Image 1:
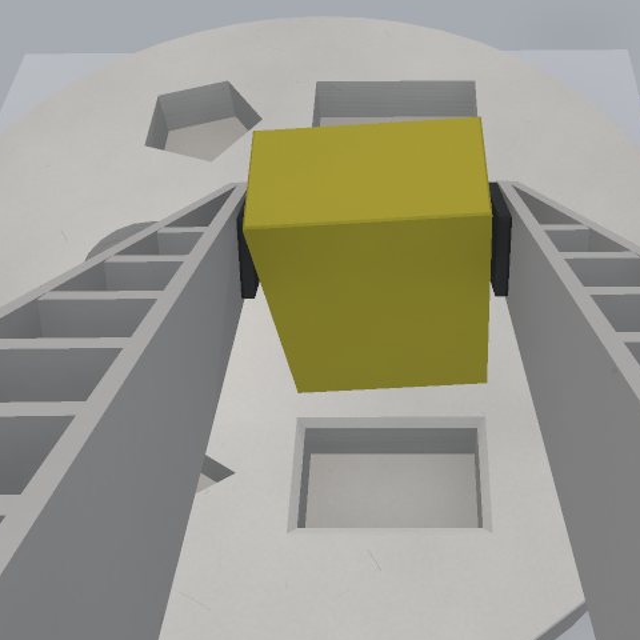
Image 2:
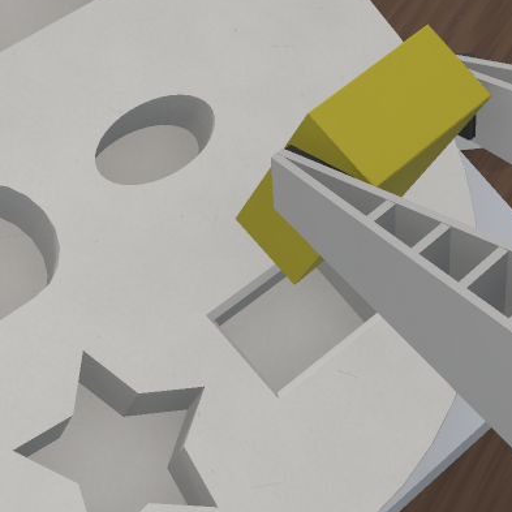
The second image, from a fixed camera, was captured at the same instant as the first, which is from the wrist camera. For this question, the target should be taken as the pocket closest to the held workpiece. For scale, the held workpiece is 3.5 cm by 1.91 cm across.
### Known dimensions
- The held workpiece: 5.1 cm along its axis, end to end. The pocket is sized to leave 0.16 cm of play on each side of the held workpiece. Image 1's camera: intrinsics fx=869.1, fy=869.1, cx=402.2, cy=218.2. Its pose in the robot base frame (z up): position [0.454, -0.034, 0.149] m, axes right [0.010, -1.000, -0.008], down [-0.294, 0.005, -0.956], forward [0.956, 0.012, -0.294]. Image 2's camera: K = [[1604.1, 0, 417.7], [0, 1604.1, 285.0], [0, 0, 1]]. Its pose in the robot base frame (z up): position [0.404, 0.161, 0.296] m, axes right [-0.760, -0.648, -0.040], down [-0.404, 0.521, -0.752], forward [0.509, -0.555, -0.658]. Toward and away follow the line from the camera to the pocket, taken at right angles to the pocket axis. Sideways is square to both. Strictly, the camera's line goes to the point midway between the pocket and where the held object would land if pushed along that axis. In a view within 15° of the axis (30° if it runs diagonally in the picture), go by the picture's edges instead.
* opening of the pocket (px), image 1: (390, 472)
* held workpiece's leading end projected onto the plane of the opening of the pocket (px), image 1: (394, 421)
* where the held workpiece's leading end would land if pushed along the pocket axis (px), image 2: (274, 270)
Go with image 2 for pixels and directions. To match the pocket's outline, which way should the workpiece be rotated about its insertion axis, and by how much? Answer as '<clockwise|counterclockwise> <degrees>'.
clockwise 2
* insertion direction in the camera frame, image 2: [-0.38, 0.41, 0.83]
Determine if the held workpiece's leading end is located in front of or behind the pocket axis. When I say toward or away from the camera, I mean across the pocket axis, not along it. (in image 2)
behind
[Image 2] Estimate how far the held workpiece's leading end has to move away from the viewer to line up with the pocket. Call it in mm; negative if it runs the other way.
-4
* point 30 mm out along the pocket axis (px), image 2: (349, 254)
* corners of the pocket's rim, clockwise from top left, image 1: (304, 424), (477, 424), (483, 524), (296, 525)
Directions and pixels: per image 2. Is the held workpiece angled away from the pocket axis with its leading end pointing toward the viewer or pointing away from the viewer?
away
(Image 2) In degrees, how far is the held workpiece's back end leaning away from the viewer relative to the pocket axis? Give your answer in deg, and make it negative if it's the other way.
-3
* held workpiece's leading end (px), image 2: (319, 208)
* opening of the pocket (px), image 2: (305, 309)
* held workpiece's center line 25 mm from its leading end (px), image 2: (358, 160)
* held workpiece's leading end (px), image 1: (391, 343)
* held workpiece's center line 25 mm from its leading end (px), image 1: (380, 269)
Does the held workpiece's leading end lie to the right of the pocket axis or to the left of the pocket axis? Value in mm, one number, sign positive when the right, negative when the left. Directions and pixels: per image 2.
-11
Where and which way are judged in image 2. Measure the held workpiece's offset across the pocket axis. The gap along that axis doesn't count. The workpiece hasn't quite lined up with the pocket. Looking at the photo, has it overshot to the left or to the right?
It has overshot to the left.
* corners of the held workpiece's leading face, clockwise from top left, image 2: (234, 219), (344, 135), (400, 198), (293, 285)
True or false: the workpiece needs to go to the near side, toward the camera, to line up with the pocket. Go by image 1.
True
